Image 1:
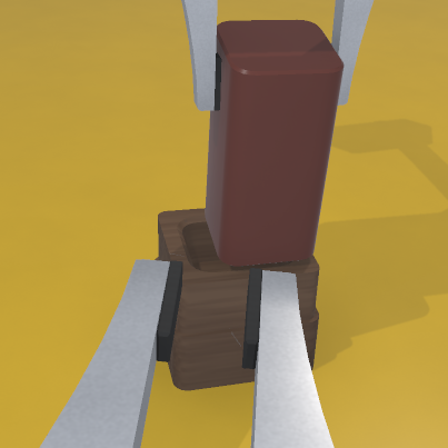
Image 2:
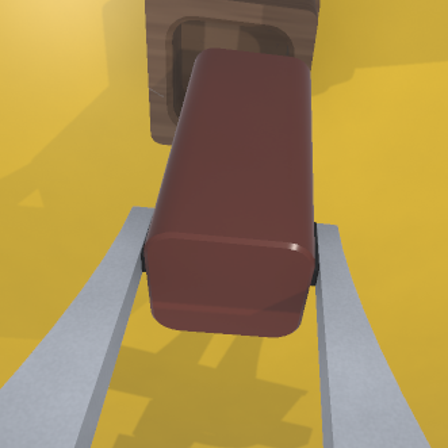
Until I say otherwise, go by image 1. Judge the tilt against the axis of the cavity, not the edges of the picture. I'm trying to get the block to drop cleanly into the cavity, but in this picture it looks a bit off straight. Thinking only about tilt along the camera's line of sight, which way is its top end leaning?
Toward the camera
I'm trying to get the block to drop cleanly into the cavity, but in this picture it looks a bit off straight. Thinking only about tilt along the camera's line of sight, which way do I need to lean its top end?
Away from the camera
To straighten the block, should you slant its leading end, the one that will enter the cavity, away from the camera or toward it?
toward
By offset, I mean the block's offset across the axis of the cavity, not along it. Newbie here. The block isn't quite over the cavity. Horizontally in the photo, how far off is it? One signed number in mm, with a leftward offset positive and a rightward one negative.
-9 mm
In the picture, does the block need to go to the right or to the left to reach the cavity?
It needs to go to the left.
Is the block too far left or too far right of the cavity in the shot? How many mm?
Right, 9 mm
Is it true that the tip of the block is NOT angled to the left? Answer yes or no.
no
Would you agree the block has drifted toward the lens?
Yes
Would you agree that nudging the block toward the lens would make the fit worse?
Yes
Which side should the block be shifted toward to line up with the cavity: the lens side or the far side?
the far side
